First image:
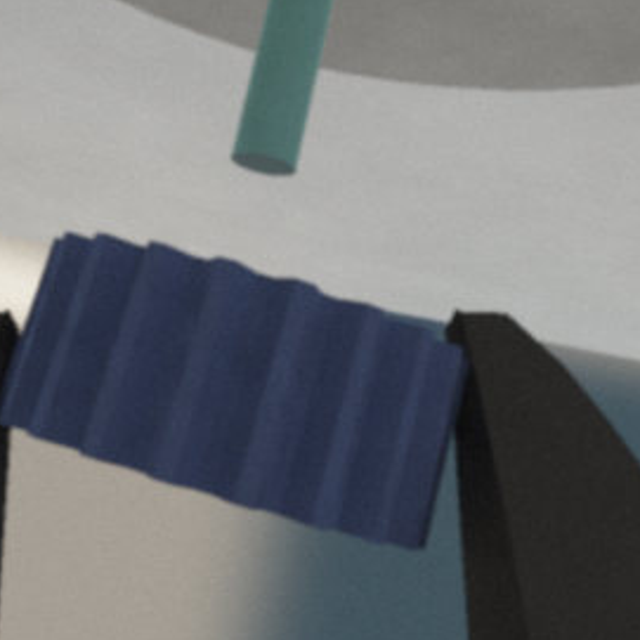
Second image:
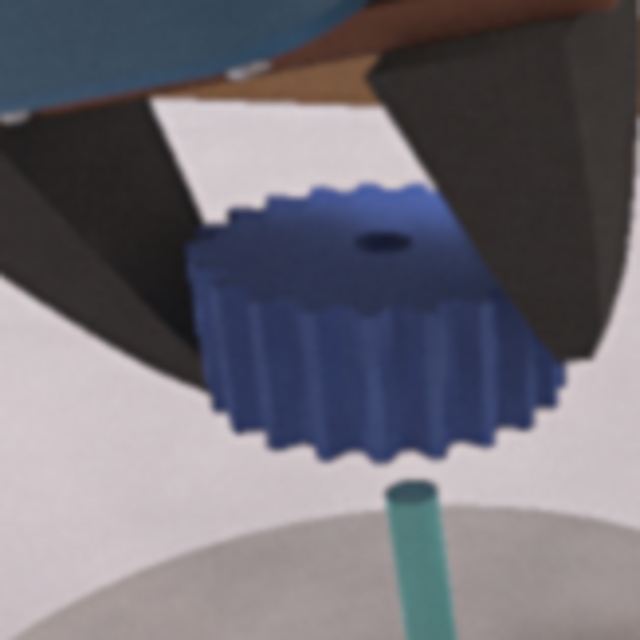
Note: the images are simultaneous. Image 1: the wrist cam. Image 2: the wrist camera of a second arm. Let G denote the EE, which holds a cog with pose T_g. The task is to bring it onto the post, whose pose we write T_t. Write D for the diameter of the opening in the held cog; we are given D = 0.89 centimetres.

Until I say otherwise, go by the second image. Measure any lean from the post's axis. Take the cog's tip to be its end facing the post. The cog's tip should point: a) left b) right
b
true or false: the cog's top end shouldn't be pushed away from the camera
false
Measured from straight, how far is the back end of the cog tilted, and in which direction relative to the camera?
2°, toward the camera
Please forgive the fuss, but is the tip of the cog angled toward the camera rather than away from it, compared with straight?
No
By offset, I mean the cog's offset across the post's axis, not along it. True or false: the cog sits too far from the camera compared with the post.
True
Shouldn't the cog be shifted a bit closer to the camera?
Yes
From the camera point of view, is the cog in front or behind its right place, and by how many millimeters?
Behind, 5.1 mm
